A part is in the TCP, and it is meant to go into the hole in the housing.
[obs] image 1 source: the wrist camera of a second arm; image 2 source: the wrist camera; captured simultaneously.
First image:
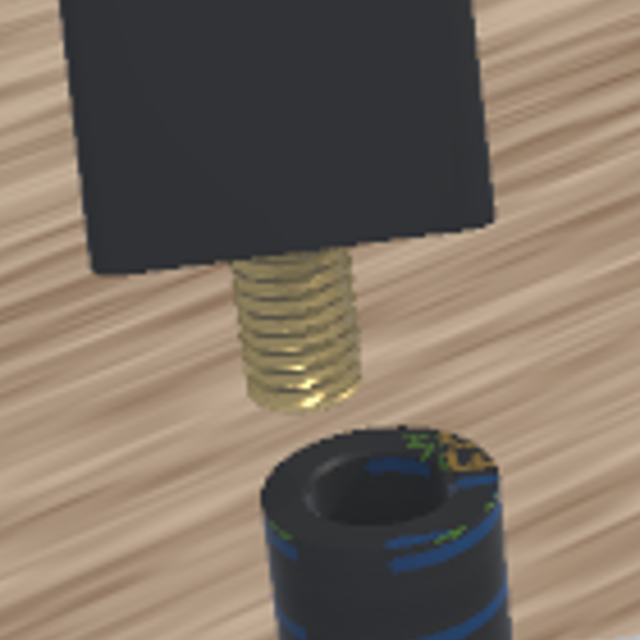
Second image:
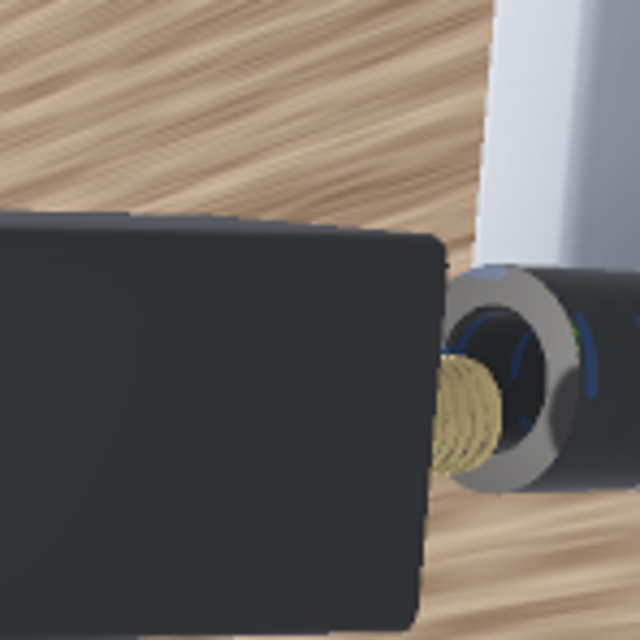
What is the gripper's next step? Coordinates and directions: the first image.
Shift the part 4 mm right and 2 mm toward the camera. Then guide it straight in.
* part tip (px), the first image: (305, 386)
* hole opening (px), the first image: (379, 484)
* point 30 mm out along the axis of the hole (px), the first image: (336, 55)
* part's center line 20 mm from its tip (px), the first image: (272, 101)
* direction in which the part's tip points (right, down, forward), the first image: [0.09, 0.94, 0.32]
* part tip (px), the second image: (461, 414)
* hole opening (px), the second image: (491, 379)
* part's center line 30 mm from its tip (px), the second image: (106, 414)
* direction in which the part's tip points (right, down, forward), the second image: [0.82, 0.00, 0.58]
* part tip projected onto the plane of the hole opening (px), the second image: (533, 414)
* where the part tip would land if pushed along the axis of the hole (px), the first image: (315, 478)
